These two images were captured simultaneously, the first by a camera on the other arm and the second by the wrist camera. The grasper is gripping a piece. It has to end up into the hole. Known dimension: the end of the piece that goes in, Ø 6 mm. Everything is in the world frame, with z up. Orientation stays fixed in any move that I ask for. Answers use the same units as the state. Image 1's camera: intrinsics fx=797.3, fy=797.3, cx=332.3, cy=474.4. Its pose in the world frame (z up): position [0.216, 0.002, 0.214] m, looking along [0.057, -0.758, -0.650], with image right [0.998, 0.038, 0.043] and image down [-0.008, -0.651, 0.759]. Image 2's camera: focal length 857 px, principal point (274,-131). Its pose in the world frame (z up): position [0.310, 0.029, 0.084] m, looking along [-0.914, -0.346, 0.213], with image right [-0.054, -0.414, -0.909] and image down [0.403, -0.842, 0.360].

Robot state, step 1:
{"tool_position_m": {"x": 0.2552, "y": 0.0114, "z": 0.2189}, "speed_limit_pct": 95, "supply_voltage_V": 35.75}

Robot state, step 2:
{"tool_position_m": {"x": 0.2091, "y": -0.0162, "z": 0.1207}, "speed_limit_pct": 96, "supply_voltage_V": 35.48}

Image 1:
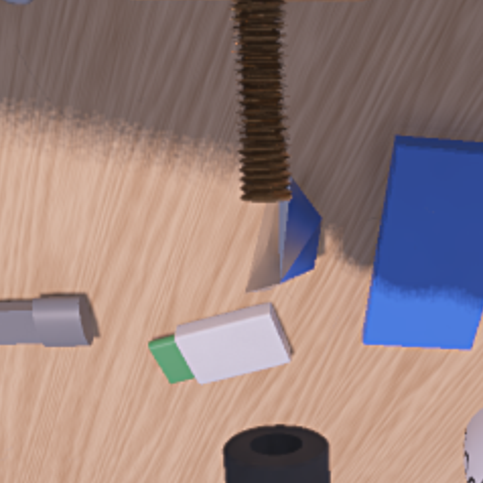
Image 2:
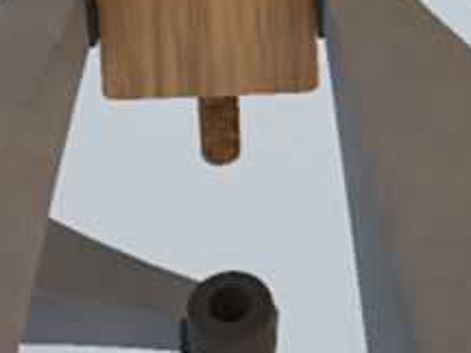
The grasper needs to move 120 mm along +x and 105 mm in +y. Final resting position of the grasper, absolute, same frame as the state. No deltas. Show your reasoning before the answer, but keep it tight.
Now at {"x": 0.2091, "y": -0.0162, "z": 0.1207}
Move by {"x": 0.1200, "y": 0.1050, "z": 0.0000}
x: 0.2091 + 0.1200 = 0.3291
y: -0.0162 + 0.1050 = 0.0888
z: 0.1207 + 0.0000 = 0.1207
Answer: {"x": 0.3291, "y": 0.0888, "z": 0.1207}

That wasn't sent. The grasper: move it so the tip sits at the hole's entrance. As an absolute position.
{"x": 0.2098, "y": -0.0437, "z": 0.1324}
